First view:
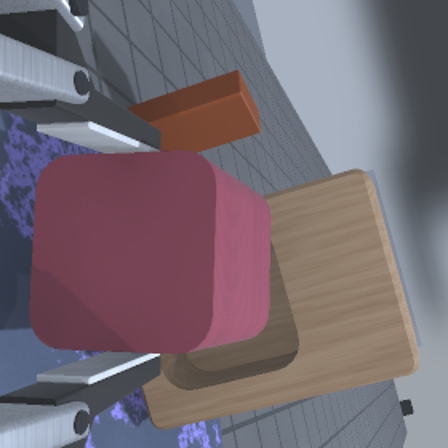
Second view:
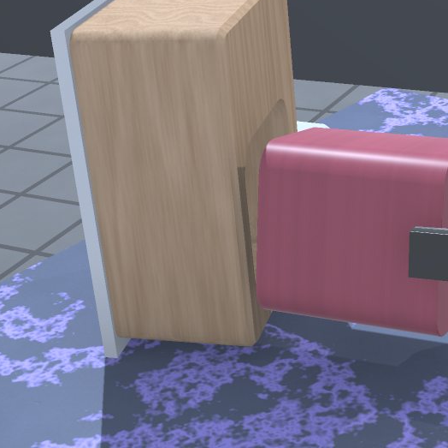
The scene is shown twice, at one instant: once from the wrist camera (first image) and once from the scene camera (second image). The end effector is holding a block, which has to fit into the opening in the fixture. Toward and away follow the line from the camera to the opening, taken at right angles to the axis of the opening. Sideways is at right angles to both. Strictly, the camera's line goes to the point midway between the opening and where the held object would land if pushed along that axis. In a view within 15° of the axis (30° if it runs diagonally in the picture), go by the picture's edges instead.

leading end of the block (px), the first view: [198, 263]
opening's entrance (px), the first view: [216, 309]
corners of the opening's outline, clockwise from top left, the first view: [129, 257], [265, 218], [306, 363], [169, 396]
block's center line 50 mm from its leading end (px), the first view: [125, 251]
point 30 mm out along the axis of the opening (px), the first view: [187, 325]
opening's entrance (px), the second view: [272, 195]
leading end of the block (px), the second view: [291, 215]
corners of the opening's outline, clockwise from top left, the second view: [285, 89], [297, 232], [258, 309], [242, 151]
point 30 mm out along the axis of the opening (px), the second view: [365, 198]
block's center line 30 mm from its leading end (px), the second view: [386, 226]
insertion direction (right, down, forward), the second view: [-0.96, -0.03, 0.28]
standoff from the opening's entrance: 11 mm
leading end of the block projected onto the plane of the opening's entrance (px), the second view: [257, 213]
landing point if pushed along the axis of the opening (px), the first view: [208, 261]
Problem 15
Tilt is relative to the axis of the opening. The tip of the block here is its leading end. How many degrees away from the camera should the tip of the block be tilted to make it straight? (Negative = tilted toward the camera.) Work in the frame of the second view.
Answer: -8.0°
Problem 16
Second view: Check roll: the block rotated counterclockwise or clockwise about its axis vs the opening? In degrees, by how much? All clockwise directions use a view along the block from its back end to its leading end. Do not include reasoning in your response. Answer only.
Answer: clockwise, 15.1 degrees
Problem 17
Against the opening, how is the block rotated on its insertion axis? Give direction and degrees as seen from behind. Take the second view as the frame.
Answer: Clockwise 15.1°
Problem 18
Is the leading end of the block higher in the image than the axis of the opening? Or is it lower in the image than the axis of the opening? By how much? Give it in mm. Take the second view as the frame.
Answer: lower, 6 mm
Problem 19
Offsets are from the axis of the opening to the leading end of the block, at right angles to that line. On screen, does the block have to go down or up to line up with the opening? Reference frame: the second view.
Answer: Up
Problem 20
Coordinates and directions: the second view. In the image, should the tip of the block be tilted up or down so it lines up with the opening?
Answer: down
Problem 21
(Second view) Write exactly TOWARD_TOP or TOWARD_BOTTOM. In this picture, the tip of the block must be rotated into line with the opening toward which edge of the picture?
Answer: TOWARD_BOTTOM
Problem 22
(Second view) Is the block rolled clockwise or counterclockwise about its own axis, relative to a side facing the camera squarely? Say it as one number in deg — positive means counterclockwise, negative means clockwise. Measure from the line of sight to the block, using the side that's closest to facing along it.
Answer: +12.8
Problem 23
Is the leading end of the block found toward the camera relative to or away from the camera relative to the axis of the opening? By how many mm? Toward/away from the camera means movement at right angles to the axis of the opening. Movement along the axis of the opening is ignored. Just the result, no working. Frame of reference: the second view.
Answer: toward, 16 mm
